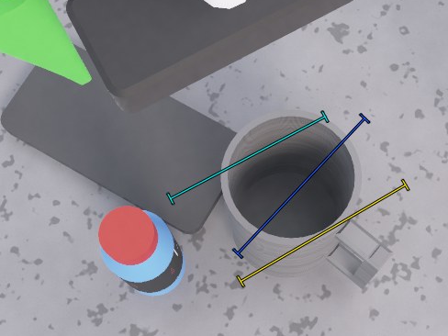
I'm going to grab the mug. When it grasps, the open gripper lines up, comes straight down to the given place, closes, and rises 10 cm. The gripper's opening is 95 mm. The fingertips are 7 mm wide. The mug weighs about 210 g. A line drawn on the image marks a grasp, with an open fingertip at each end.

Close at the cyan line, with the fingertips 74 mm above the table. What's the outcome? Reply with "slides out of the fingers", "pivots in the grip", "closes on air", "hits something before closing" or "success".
slides out of the fingers
